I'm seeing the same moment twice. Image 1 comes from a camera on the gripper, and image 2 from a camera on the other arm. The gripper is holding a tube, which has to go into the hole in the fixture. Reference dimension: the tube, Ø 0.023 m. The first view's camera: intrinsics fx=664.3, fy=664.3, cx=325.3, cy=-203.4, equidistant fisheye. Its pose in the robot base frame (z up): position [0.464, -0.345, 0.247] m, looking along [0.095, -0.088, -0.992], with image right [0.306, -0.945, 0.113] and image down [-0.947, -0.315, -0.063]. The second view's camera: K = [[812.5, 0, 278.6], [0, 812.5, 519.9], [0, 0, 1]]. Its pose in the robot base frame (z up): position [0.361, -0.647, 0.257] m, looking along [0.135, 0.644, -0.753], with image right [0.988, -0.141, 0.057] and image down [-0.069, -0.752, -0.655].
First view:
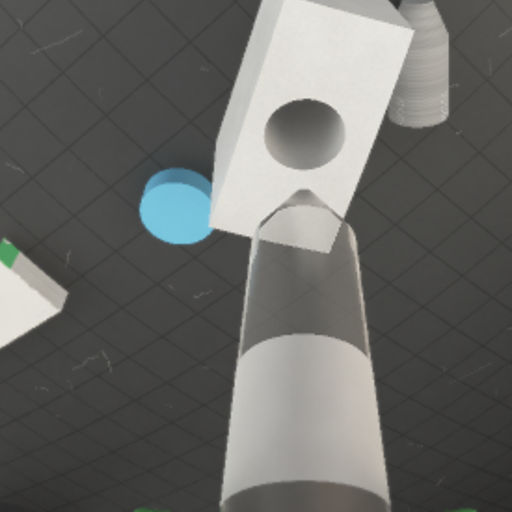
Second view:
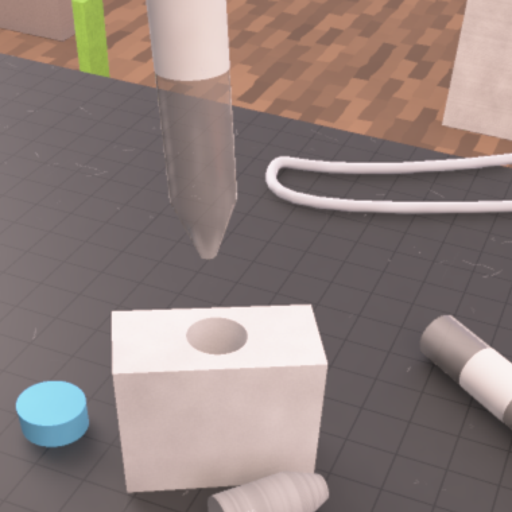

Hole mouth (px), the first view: [304, 135]
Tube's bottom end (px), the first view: [304, 197]
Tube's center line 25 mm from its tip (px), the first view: [304, 257]
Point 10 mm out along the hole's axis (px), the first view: [307, 150]
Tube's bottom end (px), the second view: [208, 255]
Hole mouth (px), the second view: [217, 335]
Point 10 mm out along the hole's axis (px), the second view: [217, 313]
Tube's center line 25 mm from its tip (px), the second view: [202, 186]
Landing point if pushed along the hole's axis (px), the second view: [209, 332]
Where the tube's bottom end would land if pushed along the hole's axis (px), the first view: [294, 141]

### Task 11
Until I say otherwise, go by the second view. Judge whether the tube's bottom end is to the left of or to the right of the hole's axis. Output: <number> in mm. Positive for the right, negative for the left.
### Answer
-3.1

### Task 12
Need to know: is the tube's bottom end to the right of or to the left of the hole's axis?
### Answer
Left

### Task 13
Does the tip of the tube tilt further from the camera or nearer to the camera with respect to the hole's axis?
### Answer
Nearer

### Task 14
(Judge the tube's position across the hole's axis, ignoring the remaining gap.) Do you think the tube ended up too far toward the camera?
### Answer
No

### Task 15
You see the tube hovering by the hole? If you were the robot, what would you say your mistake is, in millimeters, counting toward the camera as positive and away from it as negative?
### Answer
-2.1 mm

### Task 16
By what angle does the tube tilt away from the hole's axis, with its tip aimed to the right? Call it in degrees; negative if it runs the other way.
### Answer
4

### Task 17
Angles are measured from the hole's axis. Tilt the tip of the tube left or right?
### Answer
Left

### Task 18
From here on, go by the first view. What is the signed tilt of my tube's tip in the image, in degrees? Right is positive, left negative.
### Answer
5°

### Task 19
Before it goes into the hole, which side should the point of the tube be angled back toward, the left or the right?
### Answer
It should be angled back toward the left.
